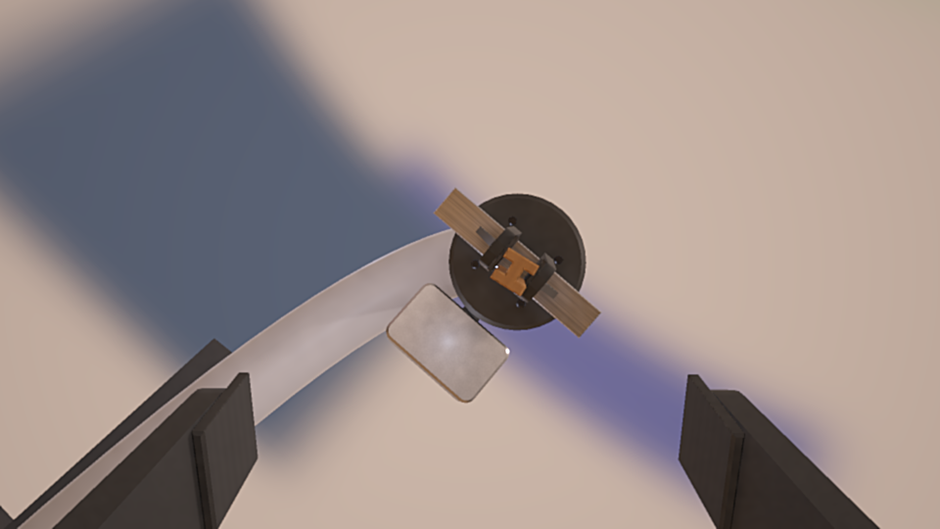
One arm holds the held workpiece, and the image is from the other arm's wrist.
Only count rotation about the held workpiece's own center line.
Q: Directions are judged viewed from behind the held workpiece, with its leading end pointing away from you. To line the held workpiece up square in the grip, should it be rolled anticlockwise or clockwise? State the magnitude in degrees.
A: anticlockwise, 9°

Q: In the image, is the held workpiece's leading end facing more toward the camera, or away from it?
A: toward

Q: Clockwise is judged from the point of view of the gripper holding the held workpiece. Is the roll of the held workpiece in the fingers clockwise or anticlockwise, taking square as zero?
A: clockwise

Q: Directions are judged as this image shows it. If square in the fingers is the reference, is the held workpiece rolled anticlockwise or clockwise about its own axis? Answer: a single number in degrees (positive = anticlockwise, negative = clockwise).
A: 9
